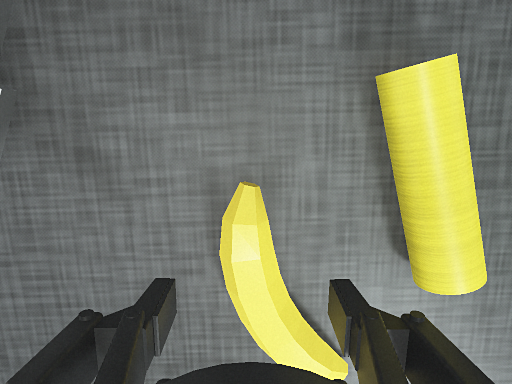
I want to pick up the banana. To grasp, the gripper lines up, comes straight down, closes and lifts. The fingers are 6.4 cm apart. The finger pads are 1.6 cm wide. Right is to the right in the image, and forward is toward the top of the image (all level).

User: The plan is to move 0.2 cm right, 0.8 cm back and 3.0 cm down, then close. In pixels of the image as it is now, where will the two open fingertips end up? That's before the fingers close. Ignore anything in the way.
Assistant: (193, 278) and (318, 279)

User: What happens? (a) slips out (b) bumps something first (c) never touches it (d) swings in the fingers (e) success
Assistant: e
